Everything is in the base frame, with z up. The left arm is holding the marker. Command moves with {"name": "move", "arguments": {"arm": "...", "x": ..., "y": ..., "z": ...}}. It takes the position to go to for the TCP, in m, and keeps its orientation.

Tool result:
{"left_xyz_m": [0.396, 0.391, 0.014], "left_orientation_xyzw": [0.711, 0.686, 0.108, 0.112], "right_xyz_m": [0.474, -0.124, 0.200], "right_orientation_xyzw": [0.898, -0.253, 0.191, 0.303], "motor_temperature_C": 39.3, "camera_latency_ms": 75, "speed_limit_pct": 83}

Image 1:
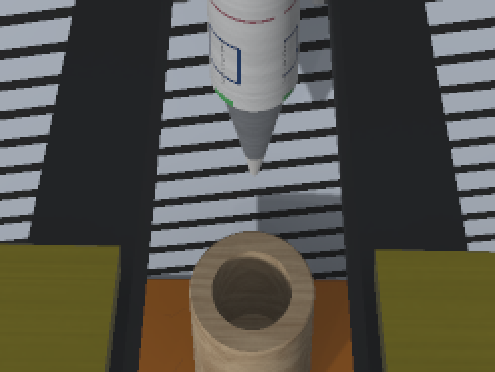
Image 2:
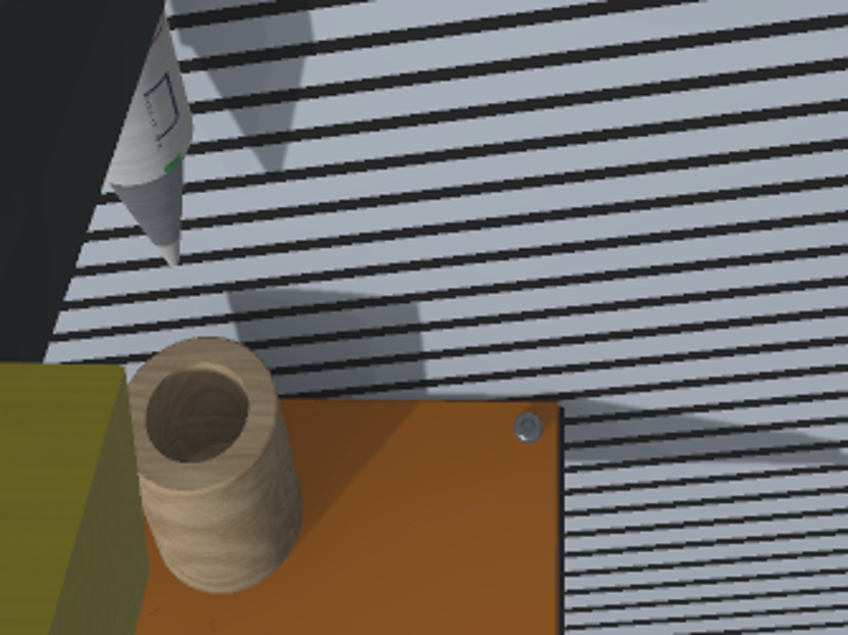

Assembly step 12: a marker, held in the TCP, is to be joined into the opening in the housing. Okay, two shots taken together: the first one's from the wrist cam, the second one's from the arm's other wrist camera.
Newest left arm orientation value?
[0.711, 0.686, 0.108, 0.112]

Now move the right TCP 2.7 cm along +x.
{"name": "move", "arguments": {"arm": "right", "x": 0.501, "y": -0.124, "z": 0.200}}
